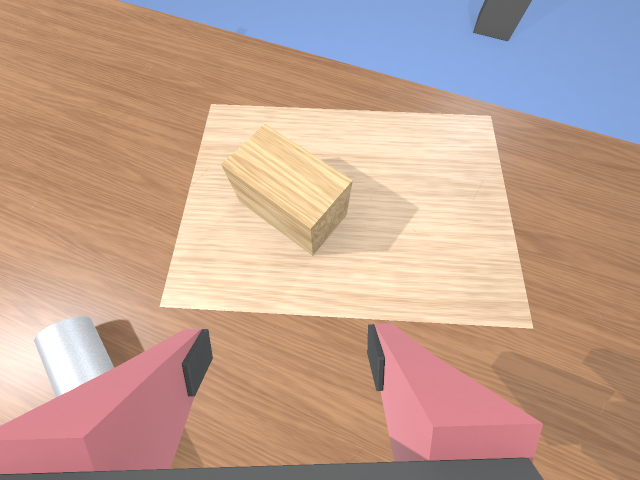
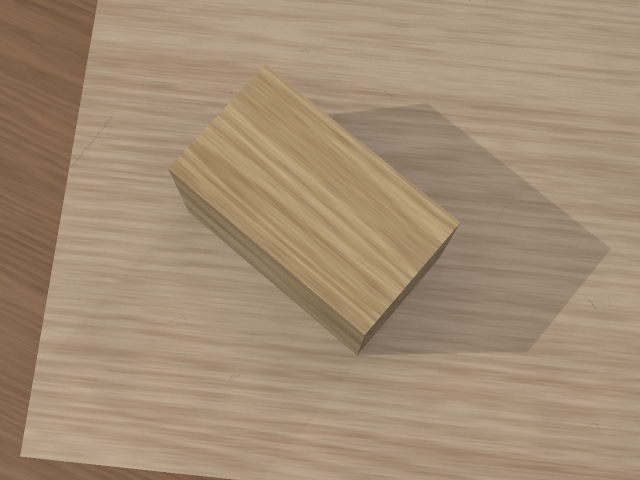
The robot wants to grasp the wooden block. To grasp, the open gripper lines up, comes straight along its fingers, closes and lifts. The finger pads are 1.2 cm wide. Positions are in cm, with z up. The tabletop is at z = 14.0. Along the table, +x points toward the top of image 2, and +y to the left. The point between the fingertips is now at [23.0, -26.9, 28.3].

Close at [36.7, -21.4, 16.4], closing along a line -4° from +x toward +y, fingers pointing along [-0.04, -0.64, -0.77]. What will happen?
It slips out as the fingers close.
